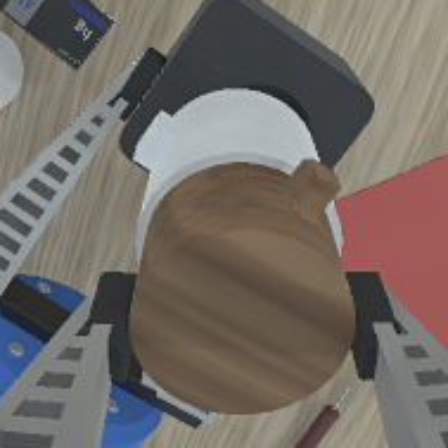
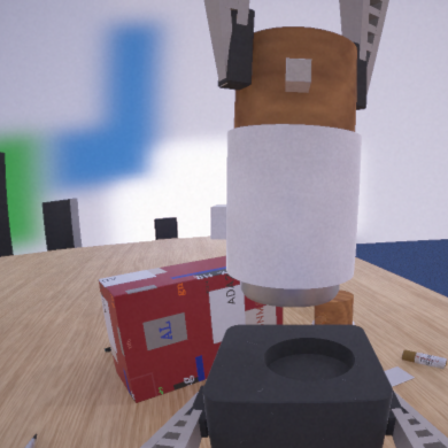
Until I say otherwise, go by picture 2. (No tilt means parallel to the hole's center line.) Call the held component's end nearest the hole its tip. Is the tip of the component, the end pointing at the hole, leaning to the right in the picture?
No

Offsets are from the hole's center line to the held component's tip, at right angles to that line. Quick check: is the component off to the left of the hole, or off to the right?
It's off to the left.

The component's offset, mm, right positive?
-6.5 mm

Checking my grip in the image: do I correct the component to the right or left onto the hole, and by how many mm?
Right, 6.5 mm

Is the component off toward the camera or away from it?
toward

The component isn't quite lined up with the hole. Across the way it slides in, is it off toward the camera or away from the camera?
toward
